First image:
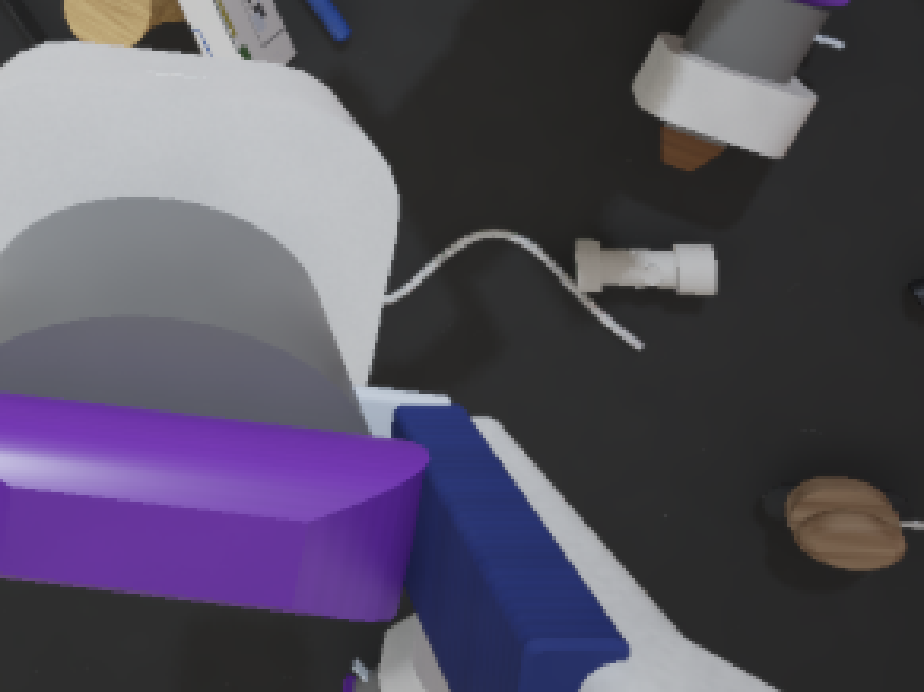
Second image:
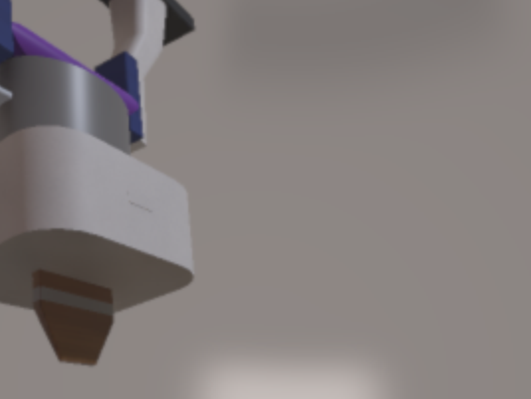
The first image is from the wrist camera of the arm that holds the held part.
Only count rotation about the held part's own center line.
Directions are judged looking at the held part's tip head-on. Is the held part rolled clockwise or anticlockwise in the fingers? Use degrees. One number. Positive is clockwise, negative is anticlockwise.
-6

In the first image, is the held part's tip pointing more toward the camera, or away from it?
away

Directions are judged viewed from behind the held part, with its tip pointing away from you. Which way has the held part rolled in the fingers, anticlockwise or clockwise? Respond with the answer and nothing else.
clockwise
